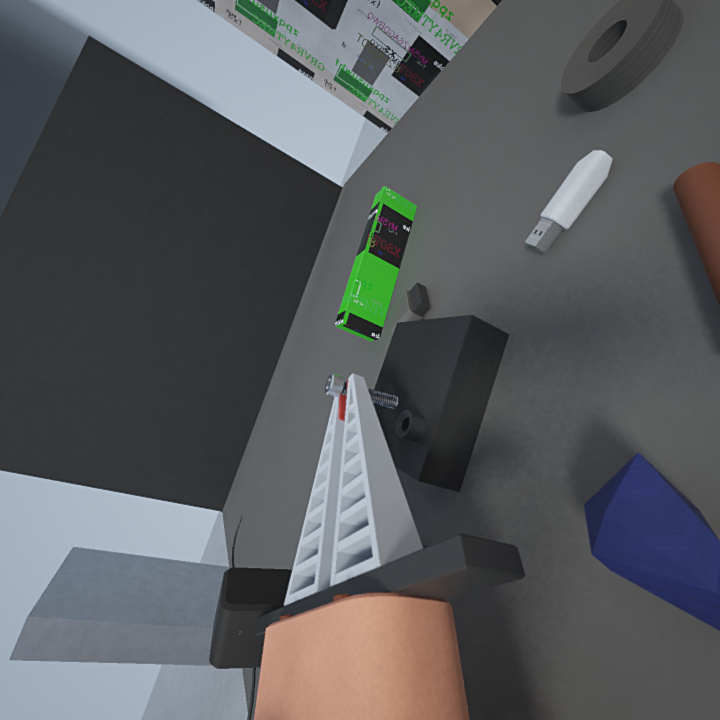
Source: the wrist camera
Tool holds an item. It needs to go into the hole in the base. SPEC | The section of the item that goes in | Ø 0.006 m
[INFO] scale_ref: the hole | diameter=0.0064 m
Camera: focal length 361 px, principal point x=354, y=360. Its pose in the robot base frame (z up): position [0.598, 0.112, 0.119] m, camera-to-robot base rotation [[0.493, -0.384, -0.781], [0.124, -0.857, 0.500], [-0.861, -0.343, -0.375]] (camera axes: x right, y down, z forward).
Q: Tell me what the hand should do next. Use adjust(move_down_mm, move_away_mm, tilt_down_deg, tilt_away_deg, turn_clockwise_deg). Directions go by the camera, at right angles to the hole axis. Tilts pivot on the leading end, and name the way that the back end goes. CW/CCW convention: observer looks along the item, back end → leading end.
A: adjust(7.5, -4.5, -4, -4, 0)
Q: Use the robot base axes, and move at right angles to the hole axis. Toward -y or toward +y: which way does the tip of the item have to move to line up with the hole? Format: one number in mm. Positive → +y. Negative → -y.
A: -9
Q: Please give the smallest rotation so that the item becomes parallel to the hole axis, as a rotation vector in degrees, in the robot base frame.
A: [-1, 6, 0]
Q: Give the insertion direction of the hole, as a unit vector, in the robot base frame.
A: [0.00, 0.00, -1.00]
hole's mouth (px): x=403, y=423
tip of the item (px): x=395, y=402
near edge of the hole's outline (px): x=407, y=425
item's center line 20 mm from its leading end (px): x=355, y=391
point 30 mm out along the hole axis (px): x=344, y=403
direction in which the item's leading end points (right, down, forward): [0.91, 0.28, 0.31]
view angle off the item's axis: 63.9°
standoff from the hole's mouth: 5 mm
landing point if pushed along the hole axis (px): x=403, y=405
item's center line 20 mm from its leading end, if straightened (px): x=357, y=388
